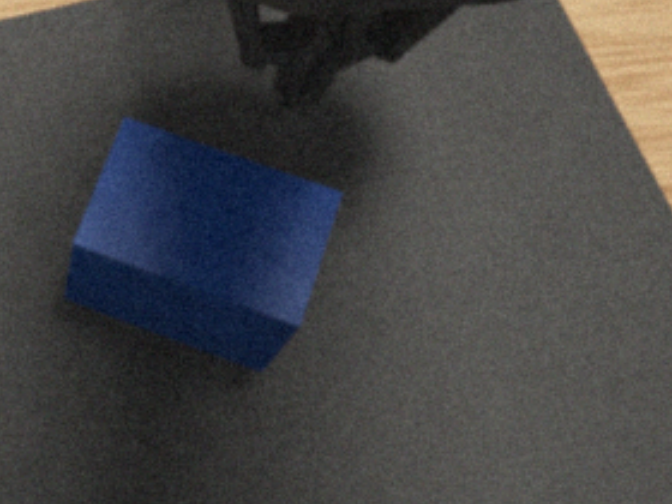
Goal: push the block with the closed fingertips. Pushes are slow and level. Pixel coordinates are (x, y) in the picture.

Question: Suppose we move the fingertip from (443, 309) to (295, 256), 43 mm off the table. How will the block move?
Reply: It slides along with almost no turn.
